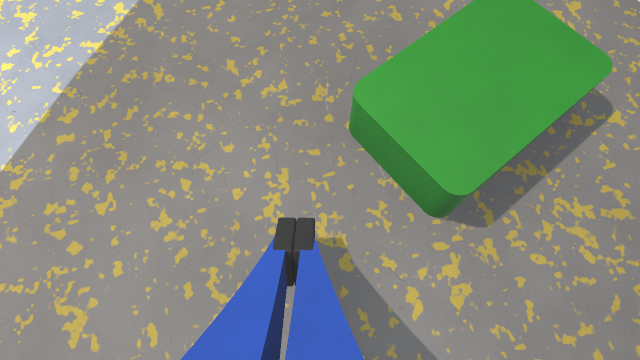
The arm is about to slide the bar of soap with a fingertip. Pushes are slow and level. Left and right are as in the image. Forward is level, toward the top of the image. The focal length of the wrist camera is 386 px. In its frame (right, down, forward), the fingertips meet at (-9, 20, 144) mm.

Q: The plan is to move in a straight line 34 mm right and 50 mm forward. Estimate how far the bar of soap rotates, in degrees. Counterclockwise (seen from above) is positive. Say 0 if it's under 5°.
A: -10
